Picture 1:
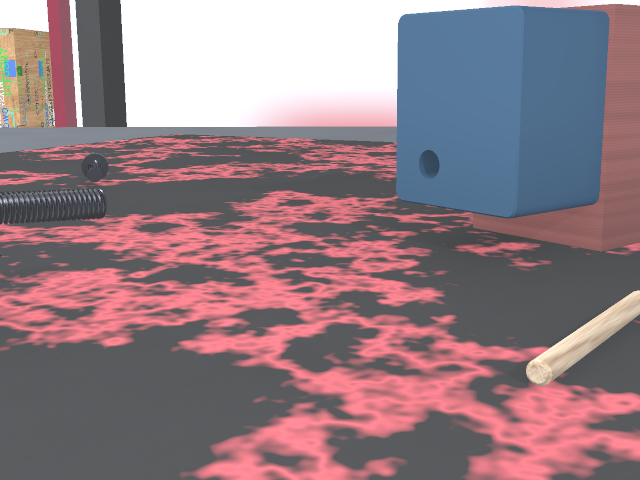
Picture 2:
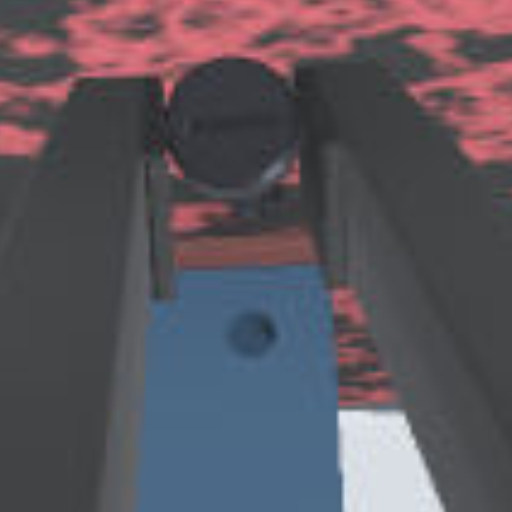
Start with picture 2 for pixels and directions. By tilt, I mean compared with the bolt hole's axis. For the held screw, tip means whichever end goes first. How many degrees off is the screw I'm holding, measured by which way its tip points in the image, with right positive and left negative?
2°
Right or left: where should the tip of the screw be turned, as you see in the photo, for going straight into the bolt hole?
left
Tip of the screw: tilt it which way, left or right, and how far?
2° to the left
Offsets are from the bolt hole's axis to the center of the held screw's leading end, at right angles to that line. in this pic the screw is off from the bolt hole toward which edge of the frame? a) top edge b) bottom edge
a
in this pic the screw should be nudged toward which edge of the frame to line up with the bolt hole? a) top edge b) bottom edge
b
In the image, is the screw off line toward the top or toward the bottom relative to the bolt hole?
Toward the top
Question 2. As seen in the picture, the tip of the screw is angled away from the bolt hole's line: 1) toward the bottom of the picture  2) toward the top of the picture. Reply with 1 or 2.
2
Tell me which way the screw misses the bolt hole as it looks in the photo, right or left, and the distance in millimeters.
Right, 1.4 millimeters
